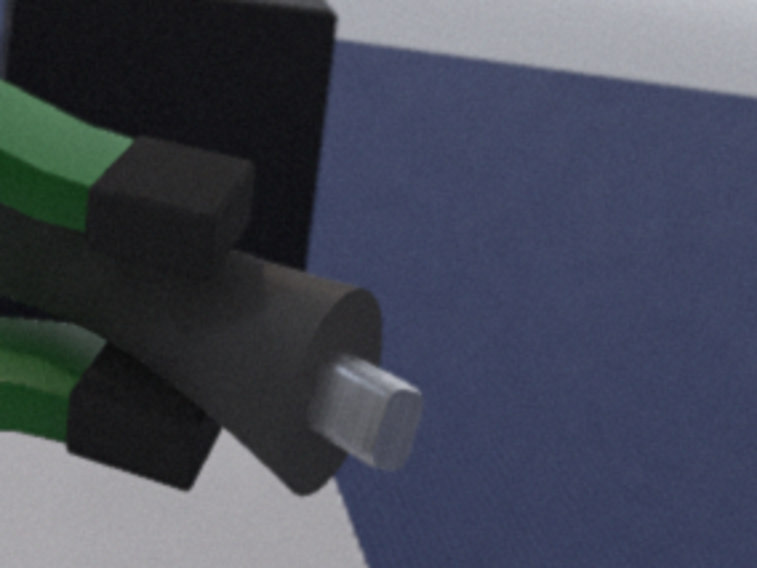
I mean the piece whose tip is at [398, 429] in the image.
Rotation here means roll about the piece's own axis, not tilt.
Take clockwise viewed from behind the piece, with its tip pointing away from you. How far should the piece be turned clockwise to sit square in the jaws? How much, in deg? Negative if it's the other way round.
17.2

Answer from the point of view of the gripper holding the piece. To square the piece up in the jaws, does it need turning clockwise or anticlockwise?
Clockwise

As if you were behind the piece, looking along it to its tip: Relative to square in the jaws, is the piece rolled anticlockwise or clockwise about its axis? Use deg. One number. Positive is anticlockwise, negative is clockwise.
17.2

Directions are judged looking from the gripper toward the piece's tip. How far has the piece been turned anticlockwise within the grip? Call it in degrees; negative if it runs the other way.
17.2
